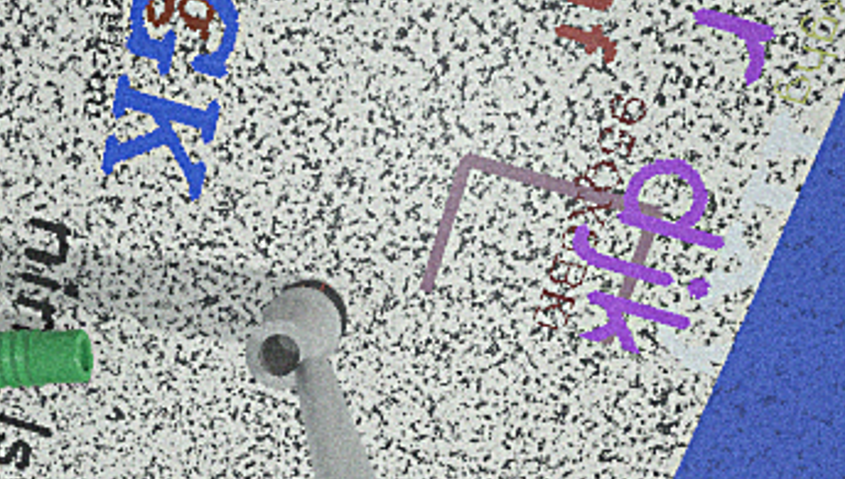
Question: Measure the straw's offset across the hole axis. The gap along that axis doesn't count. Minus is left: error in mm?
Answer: 8.9 mm
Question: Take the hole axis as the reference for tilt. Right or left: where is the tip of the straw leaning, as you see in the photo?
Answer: left
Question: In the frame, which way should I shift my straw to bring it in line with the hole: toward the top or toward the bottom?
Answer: top
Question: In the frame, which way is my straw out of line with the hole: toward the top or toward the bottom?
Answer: bottom
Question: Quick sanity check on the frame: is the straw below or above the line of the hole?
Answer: Below
